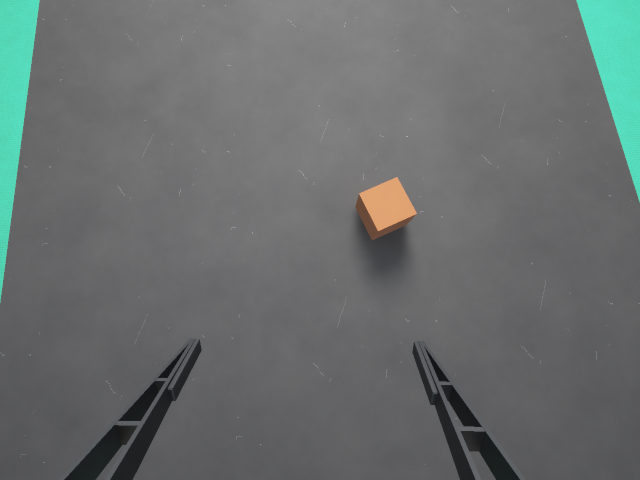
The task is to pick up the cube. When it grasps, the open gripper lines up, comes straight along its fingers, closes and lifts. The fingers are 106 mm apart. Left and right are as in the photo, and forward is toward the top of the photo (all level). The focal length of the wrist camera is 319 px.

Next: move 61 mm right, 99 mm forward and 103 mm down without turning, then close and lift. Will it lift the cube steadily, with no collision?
Yes.

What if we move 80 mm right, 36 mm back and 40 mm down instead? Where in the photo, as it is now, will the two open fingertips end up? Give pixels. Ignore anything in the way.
(355, 401) and (536, 403)

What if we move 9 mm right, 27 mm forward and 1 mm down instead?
(222, 290) and (426, 292)

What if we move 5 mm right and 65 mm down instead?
(243, 334) and (395, 336)

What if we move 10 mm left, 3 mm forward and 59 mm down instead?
(220, 331) and (375, 332)
